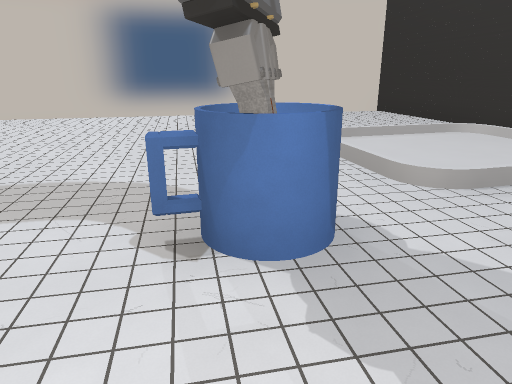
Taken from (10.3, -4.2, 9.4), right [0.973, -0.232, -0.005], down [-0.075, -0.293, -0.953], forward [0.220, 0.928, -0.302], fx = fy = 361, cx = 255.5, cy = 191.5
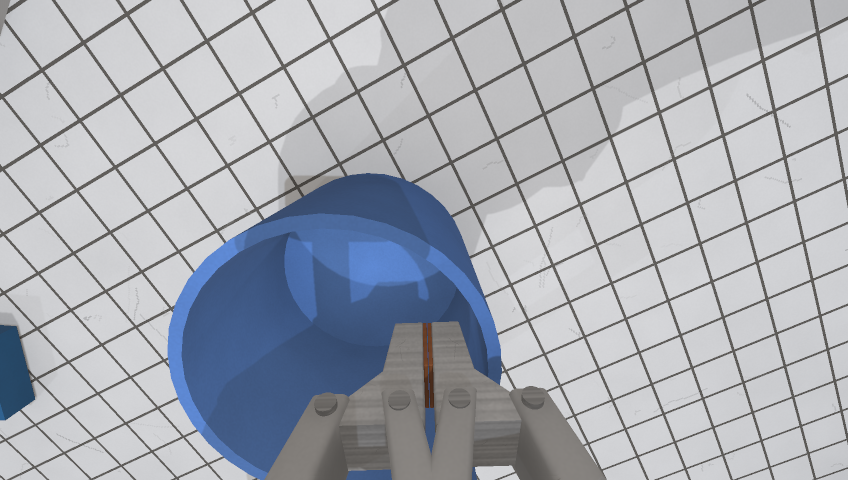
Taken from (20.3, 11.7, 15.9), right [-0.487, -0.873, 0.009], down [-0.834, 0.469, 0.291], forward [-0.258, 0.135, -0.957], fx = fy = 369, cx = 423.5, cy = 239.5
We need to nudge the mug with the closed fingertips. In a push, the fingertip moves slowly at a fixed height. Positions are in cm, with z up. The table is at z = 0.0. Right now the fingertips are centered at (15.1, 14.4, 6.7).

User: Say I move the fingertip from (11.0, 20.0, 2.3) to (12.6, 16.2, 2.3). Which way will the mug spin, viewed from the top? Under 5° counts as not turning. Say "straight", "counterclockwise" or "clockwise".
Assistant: counterclockwise

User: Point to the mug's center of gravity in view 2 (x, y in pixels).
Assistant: (371, 309)
